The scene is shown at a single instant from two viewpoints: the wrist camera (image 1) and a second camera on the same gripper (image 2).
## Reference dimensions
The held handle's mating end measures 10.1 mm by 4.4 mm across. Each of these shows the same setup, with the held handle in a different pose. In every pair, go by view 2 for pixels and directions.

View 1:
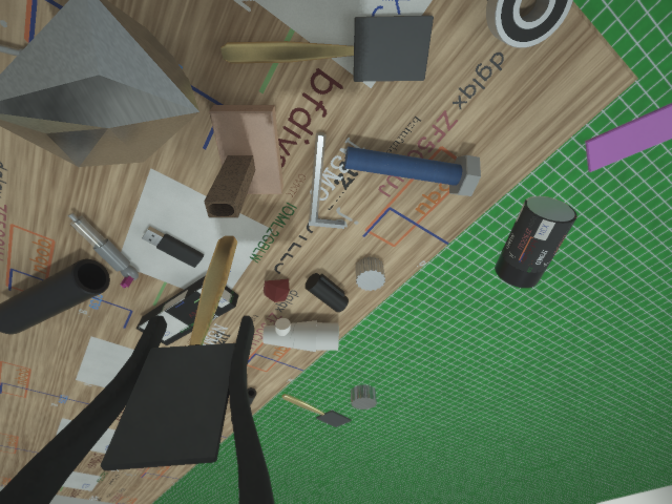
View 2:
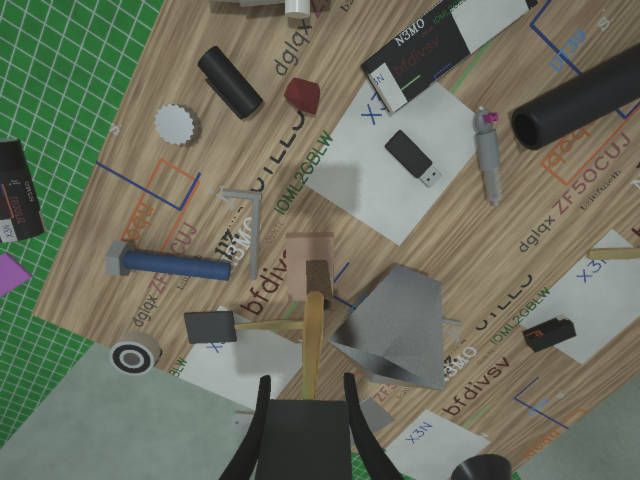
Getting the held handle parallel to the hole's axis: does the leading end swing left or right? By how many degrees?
left, 4°

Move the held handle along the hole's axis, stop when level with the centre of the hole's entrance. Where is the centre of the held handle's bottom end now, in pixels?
[314, 286]

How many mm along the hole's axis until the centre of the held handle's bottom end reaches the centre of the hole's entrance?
7.3 mm

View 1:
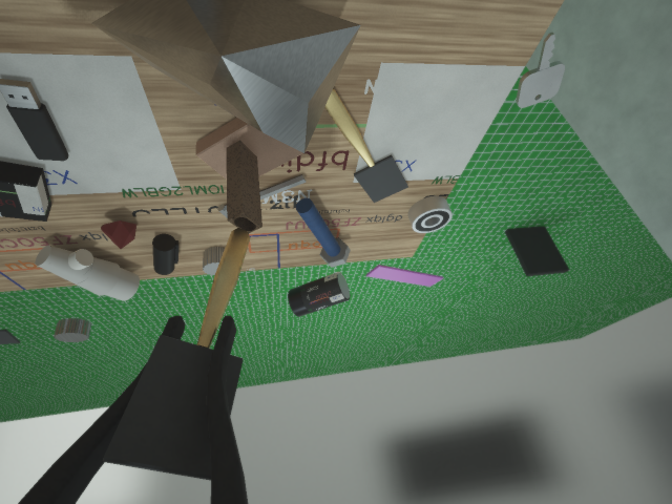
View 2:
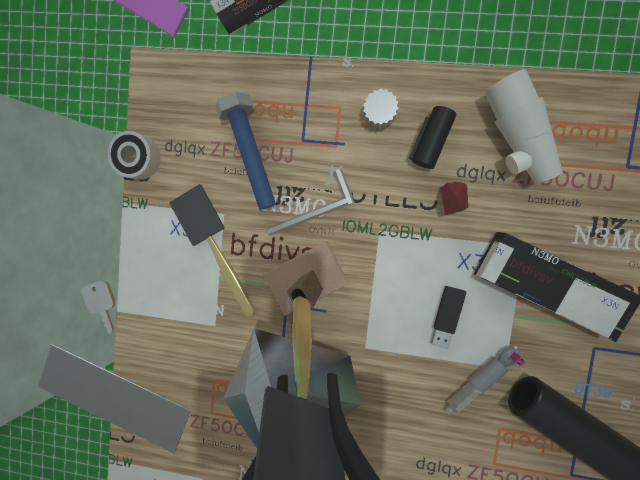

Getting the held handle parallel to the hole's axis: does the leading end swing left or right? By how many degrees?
right, 9°

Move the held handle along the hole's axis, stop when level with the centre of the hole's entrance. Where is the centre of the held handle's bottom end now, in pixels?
[303, 297]

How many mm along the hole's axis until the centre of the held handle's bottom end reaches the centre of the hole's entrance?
3.4 mm

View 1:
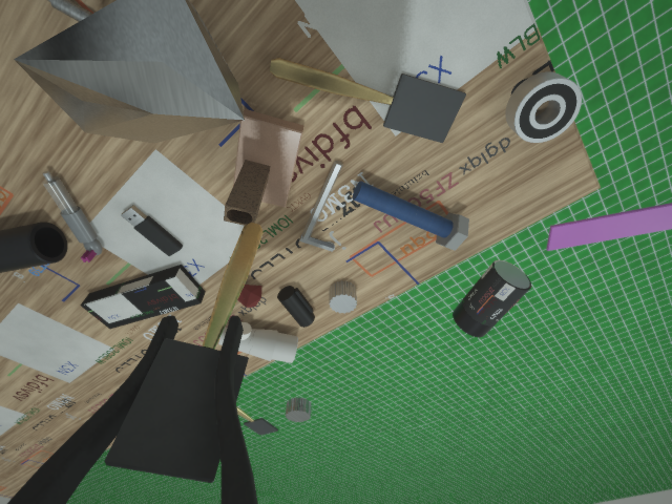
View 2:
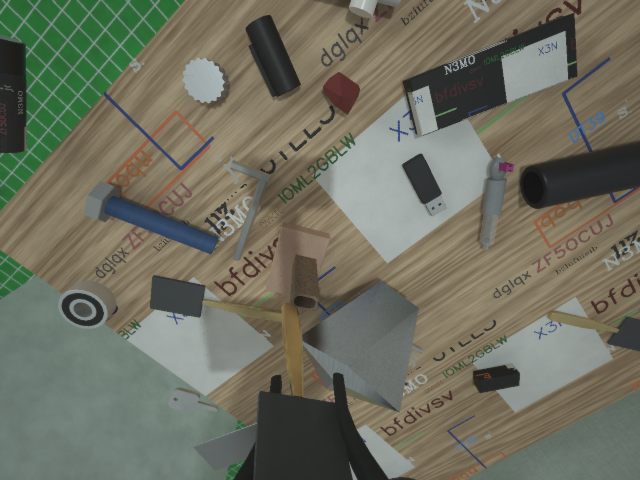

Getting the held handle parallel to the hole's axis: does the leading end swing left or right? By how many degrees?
right, 4°

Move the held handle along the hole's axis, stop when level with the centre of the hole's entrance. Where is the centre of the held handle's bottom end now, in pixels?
[289, 300]

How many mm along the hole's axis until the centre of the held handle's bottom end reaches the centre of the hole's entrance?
5.3 mm
